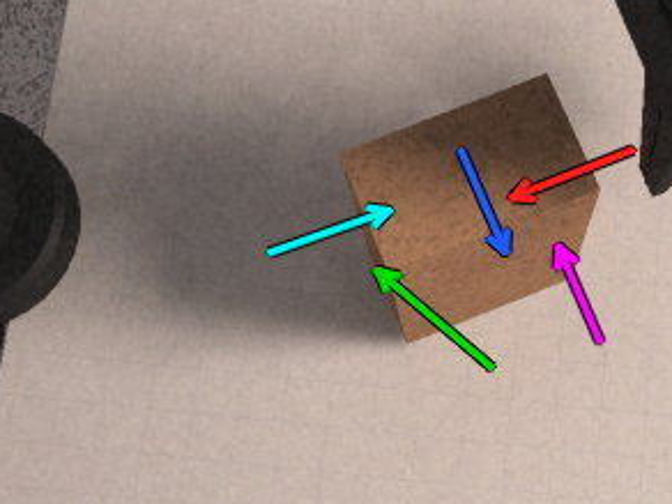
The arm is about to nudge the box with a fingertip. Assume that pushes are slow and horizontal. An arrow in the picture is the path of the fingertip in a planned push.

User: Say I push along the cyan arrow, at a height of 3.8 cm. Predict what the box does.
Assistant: It slides, and turns clockwise by about 5° (seen from above).
